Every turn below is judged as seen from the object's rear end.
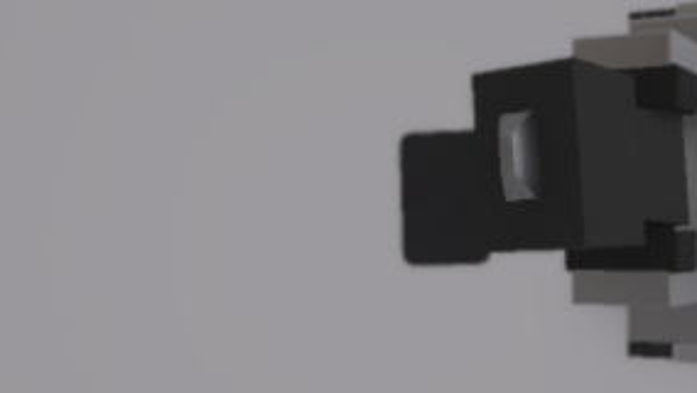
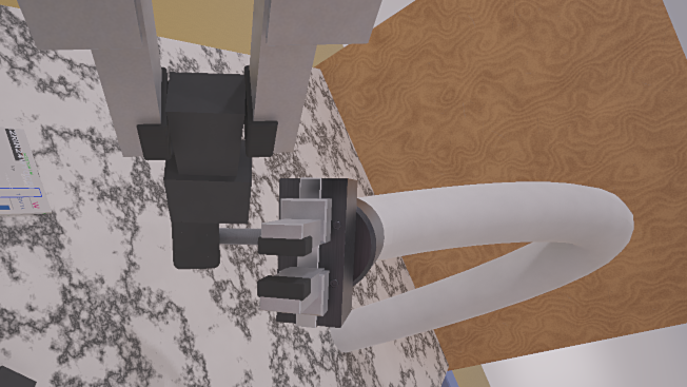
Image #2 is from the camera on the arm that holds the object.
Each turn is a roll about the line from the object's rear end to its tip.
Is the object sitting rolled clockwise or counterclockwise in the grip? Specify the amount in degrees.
4 degrees clockwise
